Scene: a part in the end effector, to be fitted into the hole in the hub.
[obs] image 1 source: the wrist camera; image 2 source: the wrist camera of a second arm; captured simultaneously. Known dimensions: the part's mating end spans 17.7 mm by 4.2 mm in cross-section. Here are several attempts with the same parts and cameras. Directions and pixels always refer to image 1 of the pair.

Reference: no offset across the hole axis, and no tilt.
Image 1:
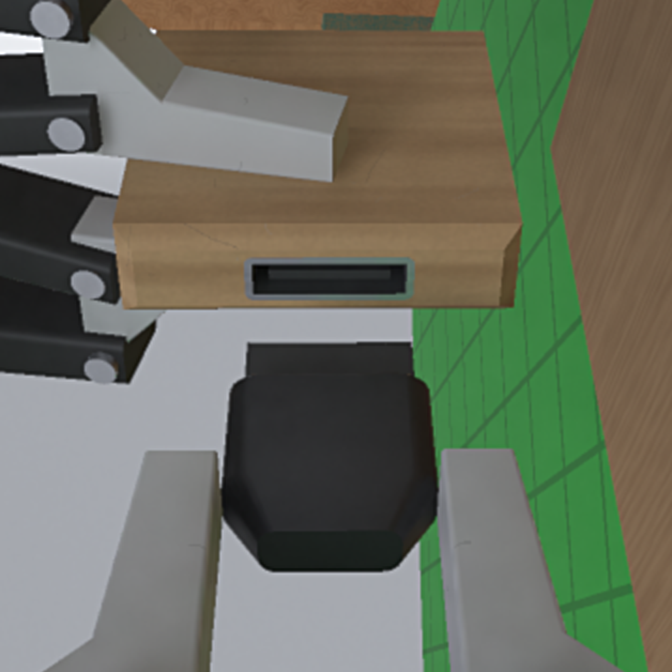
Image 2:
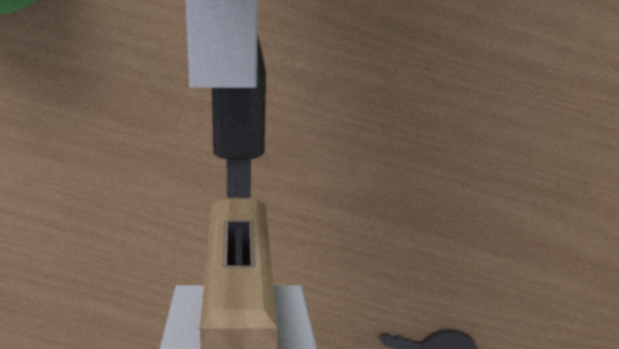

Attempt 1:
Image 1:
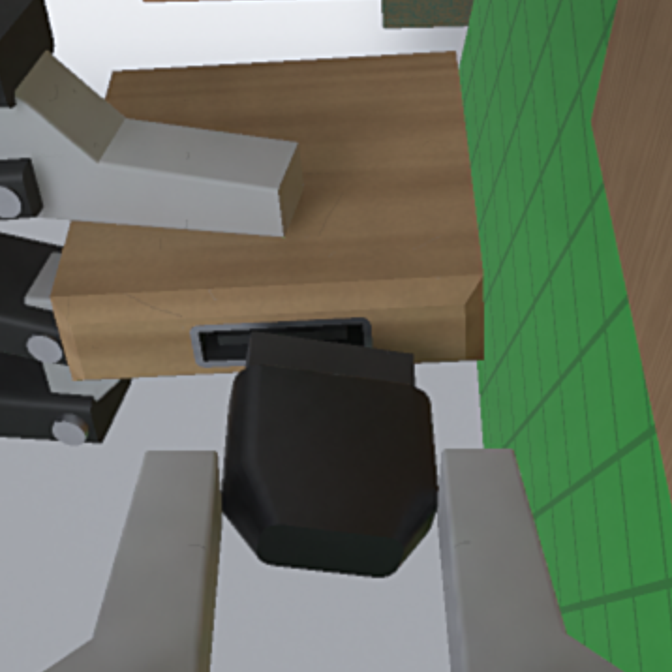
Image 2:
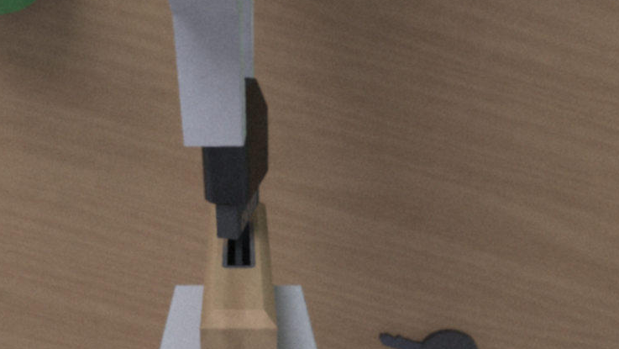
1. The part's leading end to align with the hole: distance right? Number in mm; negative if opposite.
-5

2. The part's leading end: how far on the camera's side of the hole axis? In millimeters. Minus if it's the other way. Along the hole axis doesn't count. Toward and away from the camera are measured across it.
+1

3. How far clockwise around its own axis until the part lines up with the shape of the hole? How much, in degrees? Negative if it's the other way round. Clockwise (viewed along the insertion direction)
-15

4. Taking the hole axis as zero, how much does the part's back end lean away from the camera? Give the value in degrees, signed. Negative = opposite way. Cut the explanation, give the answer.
-2

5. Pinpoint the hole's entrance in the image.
[282, 342]

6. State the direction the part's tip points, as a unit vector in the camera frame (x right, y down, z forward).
[-0.02, -0.60, 0.80]

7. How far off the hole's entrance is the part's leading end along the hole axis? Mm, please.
2 mm

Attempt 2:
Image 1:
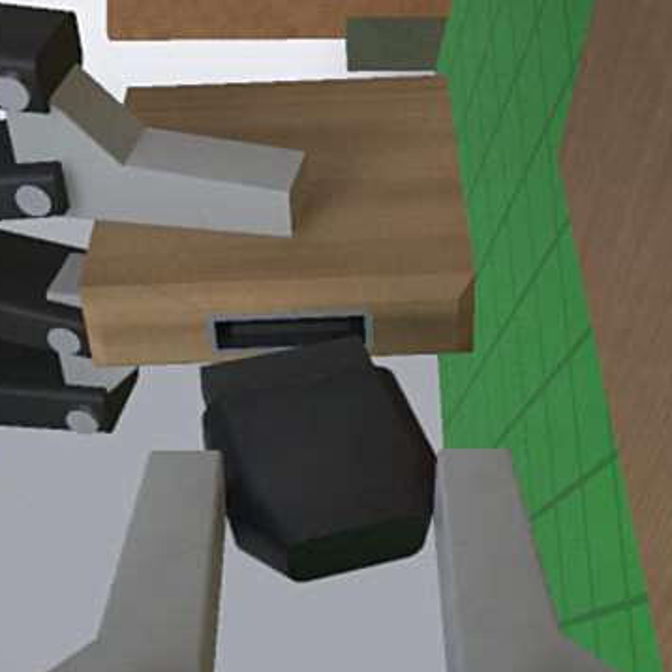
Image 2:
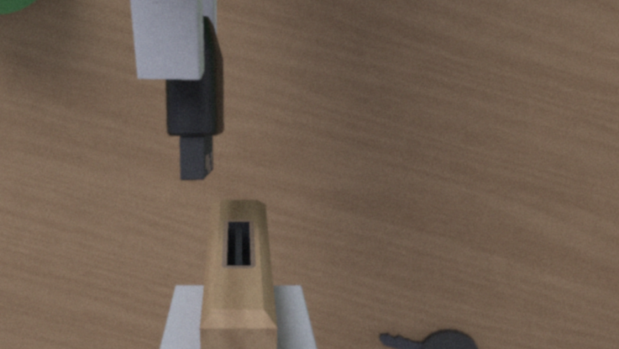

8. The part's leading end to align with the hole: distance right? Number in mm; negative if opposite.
+1

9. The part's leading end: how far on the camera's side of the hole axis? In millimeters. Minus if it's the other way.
+8

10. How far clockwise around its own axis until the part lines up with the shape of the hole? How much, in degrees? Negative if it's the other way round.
-3

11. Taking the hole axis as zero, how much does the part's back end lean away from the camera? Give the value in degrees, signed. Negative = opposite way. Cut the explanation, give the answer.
-2

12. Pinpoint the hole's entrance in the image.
[290, 332]

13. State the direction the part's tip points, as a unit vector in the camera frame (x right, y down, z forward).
[-0.30, -0.56, 0.77]

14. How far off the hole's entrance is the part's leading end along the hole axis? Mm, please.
14 mm
